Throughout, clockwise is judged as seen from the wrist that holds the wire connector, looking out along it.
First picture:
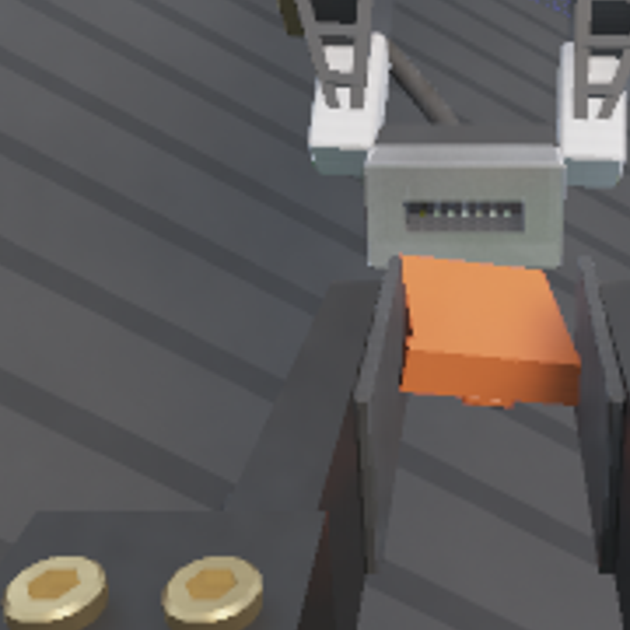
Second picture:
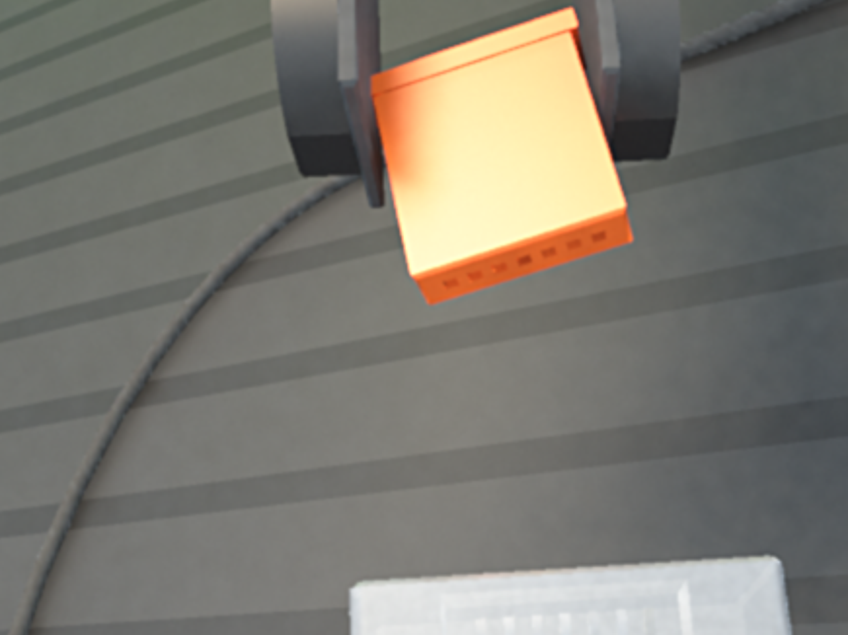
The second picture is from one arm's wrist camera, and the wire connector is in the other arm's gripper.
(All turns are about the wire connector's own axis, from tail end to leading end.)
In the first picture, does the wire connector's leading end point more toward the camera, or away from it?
Away

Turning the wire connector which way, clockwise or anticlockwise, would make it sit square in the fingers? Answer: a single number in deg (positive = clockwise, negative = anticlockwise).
-12

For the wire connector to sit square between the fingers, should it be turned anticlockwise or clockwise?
Anticlockwise
